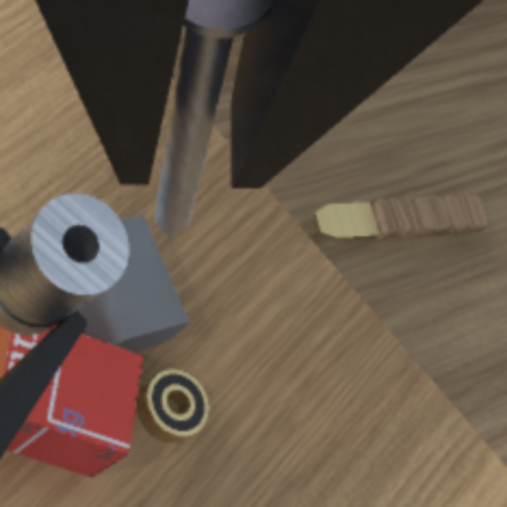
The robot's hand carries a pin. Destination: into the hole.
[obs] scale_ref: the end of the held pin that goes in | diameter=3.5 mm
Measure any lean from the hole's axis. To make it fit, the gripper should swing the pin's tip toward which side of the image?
Left
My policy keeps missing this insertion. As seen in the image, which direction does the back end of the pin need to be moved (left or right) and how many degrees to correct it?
Right, 19 degrees
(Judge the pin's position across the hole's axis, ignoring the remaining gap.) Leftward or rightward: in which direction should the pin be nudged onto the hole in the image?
Leftward
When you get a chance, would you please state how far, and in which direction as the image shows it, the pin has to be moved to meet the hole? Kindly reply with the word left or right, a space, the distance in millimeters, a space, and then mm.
left 2 mm
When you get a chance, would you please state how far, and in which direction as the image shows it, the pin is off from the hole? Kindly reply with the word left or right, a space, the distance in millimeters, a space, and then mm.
right 2 mm
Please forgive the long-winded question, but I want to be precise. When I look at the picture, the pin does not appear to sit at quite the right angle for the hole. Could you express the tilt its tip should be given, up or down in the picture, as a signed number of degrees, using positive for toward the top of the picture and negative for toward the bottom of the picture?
+6°
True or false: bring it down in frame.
False
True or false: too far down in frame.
True
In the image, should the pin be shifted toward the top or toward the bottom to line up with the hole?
Toward the top
